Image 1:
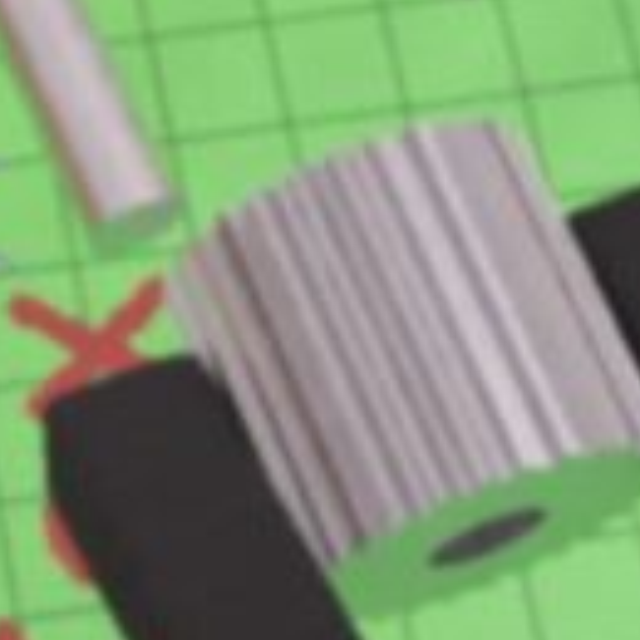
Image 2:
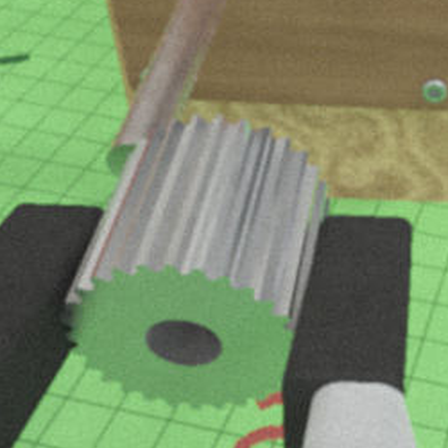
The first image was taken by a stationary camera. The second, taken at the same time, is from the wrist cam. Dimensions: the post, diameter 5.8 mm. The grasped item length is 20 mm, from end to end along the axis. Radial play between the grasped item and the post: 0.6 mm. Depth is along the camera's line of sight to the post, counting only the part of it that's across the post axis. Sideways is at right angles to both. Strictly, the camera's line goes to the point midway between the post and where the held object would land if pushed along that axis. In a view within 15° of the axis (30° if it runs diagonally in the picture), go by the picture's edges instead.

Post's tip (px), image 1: (136, 227)
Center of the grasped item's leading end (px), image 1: (342, 220)
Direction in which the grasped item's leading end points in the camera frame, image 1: [-0.34, -0.87, 0.35]
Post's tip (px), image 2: (133, 164)
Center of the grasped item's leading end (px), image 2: (229, 193)
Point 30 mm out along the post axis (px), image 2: (37, 387)
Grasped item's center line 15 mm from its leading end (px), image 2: (196, 300)
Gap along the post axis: 4 mm
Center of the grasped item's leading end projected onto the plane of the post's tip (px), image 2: (235, 172)
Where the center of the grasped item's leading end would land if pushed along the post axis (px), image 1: (316, 167)

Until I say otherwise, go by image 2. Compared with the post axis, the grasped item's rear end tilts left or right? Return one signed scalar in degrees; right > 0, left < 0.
0

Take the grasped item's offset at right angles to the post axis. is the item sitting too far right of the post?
yes

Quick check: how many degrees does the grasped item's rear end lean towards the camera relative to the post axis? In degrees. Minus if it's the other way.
-3

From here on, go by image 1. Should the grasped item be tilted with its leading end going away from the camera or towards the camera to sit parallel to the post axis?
Away

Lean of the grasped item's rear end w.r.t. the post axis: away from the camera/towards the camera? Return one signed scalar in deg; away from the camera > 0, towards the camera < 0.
2

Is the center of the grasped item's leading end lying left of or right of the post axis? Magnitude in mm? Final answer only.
10 mm right
